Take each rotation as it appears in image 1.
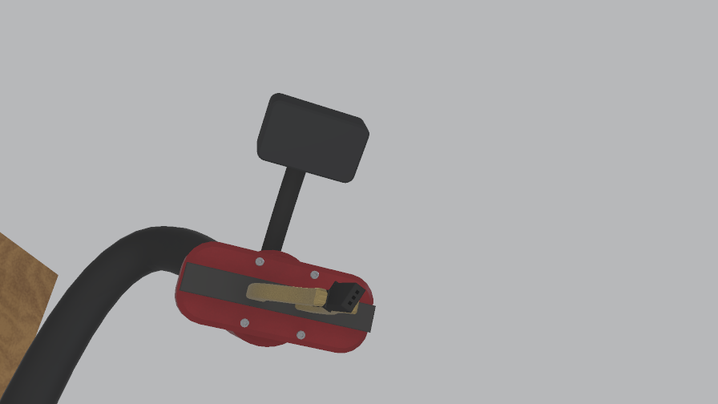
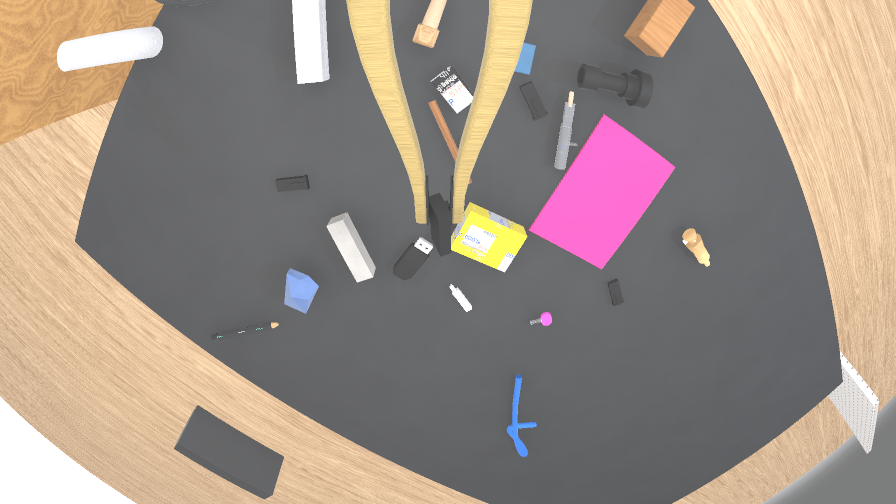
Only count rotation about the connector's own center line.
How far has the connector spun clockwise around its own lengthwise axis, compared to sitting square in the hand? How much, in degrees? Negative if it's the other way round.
22
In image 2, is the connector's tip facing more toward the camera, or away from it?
away
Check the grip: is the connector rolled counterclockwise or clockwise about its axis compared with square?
clockwise
